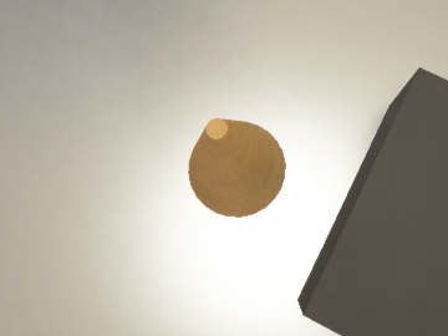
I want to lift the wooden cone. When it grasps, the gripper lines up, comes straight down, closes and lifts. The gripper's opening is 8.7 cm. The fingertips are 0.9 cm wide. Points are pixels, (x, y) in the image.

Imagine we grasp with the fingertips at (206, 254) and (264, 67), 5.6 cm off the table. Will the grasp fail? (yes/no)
no
